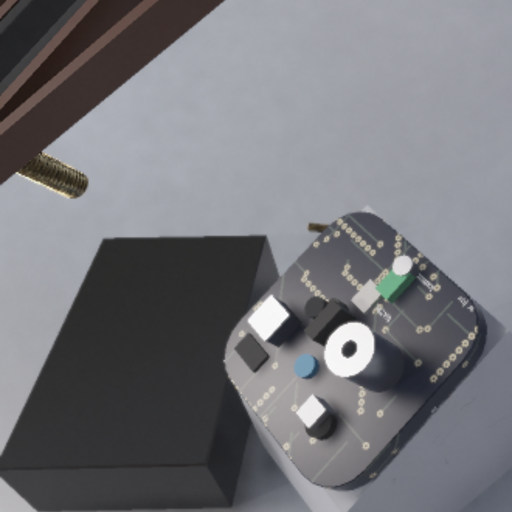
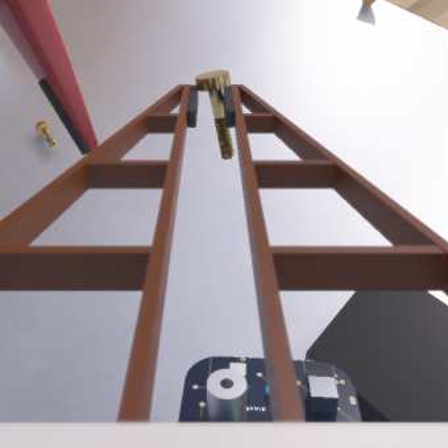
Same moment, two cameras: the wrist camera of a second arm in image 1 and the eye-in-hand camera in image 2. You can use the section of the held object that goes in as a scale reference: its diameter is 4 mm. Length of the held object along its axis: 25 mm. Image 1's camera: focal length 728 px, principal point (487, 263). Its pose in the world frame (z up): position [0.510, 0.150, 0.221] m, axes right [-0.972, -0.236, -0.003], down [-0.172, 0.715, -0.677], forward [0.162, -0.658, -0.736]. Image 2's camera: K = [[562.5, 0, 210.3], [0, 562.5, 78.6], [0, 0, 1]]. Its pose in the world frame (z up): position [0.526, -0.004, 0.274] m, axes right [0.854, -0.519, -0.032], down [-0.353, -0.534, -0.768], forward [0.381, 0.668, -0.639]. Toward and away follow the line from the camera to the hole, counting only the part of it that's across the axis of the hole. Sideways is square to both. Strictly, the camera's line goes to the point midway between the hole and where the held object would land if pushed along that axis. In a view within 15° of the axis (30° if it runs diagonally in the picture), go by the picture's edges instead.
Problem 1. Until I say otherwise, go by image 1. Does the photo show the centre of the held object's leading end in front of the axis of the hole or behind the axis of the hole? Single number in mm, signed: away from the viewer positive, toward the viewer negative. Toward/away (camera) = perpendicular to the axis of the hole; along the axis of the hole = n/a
-0.2

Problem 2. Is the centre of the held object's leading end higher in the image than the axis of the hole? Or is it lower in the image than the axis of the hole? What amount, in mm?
higher, 1.1 mm

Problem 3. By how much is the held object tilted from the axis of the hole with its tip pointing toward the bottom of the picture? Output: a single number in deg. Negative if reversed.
-3

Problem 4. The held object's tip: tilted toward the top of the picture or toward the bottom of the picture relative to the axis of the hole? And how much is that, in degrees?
up, 3°
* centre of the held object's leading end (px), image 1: (77, 186)
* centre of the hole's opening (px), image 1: (349, 349)
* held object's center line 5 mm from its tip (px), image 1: (49, 172)
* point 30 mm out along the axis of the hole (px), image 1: (272, 305)
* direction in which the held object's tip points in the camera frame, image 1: [0.21, 0.27, 0.94]
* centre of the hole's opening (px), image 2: (226, 383)
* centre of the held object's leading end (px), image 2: (228, 157)
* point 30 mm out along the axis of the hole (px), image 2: (227, 300)
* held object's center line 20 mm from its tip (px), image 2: (214, 90)
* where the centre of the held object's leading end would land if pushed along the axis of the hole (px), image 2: (226, 386)
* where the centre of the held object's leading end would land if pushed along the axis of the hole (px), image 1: (352, 345)
